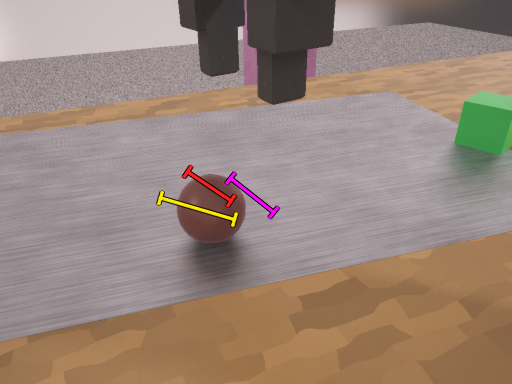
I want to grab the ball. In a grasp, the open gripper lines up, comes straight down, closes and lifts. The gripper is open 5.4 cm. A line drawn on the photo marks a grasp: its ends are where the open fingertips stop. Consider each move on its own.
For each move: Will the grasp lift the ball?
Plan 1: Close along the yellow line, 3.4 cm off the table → No
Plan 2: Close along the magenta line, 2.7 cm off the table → No
